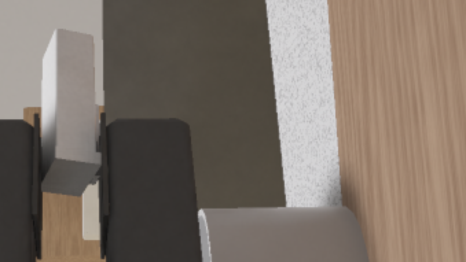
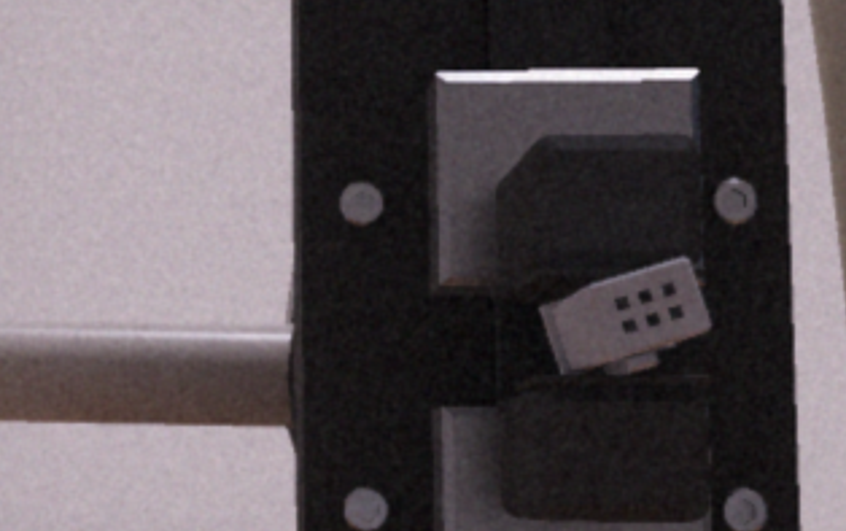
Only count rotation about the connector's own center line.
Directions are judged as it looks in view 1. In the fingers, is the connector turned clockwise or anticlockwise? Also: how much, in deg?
clockwise, 17 degrees

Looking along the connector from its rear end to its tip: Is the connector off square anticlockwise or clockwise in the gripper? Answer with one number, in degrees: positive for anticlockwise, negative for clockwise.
-17

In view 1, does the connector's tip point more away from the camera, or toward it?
away

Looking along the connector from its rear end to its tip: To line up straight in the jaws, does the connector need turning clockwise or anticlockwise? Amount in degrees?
anticlockwise, 17 degrees
